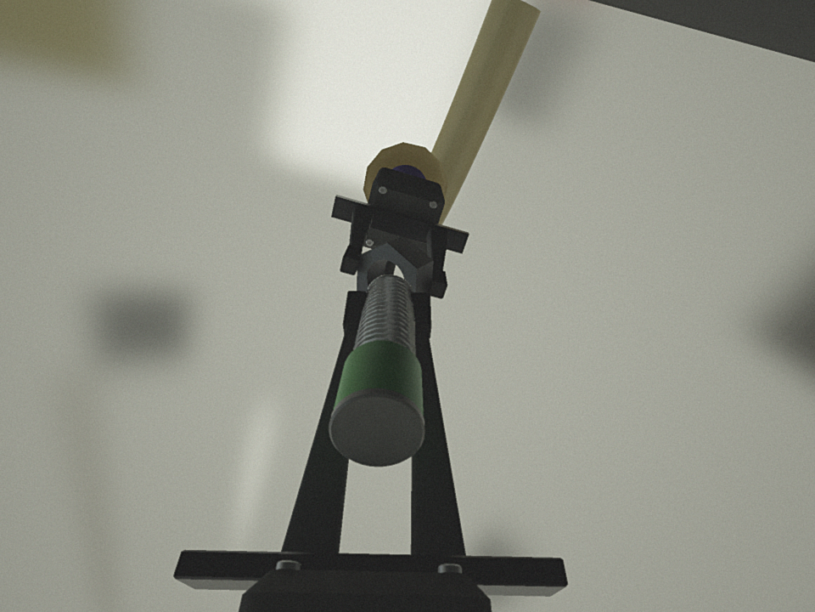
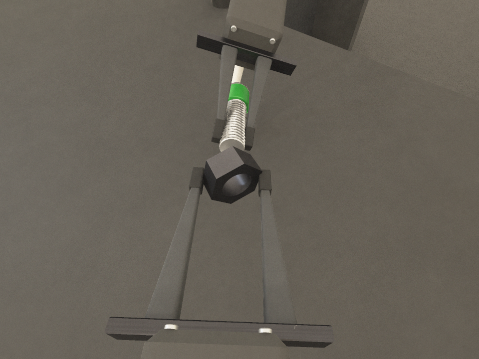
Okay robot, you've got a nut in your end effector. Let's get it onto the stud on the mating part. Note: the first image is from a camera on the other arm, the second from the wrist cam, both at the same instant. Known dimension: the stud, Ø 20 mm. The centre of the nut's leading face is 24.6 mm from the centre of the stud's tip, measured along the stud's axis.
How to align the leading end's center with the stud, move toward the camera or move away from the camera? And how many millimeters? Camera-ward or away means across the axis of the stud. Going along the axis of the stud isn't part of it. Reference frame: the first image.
toward, 4.4 mm

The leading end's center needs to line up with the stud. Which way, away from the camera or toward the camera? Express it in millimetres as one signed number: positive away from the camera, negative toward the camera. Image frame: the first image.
-4.4

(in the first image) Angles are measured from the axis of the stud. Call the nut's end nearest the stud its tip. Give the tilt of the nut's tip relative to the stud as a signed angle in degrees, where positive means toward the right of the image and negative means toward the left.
-28°

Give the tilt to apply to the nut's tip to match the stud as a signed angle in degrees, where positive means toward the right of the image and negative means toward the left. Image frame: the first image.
+28°

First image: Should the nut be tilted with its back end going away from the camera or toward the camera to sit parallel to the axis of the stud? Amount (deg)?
toward, 3°

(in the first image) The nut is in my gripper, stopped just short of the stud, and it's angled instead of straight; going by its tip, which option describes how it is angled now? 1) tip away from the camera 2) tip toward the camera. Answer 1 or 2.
2
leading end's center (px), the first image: (385, 281)
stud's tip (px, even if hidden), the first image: (390, 295)
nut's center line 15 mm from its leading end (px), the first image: (400, 273)
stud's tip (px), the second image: (231, 148)
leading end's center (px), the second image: (226, 167)
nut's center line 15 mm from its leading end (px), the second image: (235, 183)
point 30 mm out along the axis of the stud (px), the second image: (228, 178)
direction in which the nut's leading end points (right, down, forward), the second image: [-0.43, -0.70, 0.57]
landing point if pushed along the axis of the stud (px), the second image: (229, 143)
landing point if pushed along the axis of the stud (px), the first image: (382, 304)

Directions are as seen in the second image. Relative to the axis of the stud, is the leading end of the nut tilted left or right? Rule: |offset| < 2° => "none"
left

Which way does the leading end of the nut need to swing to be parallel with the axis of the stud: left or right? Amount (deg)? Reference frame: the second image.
right, 28°
